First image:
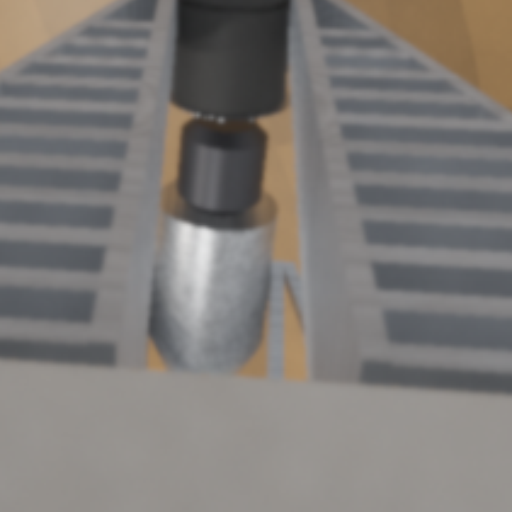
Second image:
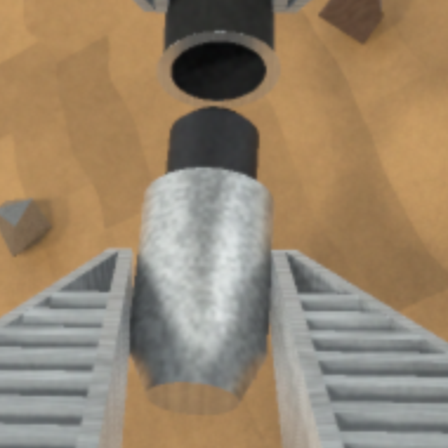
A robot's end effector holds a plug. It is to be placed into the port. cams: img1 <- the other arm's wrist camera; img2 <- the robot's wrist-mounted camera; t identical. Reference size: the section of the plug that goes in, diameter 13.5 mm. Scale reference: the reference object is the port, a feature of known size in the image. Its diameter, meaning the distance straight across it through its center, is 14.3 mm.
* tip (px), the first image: [225, 120]
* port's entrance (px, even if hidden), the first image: [228, 94]
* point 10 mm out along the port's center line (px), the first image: [225, 156]
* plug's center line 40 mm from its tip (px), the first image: [203, 342]
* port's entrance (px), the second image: [218, 72]
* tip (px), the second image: [215, 125]
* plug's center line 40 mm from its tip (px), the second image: [195, 368]
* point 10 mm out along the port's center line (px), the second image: [216, 127]
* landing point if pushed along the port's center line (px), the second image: [216, 92]
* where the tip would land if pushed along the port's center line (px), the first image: [227, 82]
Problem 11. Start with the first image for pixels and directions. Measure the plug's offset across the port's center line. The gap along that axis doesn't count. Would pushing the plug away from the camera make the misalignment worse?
Yes
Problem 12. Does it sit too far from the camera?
Yes.
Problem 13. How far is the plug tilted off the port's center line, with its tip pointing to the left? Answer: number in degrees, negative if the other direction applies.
-3
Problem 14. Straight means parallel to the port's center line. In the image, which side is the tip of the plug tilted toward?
Right
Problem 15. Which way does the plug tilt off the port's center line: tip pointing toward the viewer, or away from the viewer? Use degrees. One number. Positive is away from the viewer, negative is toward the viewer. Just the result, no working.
1
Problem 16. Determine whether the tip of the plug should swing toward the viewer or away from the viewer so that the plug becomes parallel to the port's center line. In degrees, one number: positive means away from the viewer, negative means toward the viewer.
-1
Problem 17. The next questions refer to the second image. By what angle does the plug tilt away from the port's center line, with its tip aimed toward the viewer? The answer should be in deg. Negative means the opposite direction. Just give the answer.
-1
